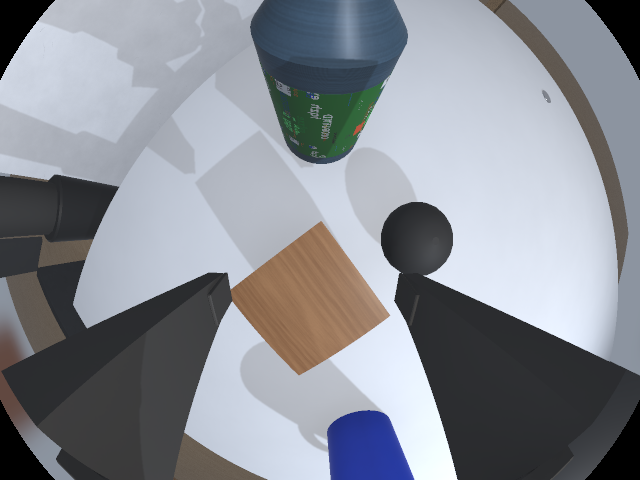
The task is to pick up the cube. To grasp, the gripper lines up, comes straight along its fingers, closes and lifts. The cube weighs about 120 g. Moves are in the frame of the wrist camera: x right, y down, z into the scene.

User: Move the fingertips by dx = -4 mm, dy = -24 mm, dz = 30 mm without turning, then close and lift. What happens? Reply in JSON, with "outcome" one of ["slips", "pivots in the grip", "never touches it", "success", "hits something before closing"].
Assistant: {"outcome": "slips"}

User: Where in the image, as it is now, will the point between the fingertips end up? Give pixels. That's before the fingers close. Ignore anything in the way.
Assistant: (308, 234)

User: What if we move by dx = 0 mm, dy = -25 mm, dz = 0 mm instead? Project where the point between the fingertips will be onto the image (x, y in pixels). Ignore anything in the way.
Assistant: (313, 232)

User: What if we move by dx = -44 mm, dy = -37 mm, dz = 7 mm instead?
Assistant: (224, 207)

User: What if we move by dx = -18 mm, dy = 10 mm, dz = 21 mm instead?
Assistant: (280, 299)

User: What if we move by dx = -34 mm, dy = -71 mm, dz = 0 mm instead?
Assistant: (243, 136)
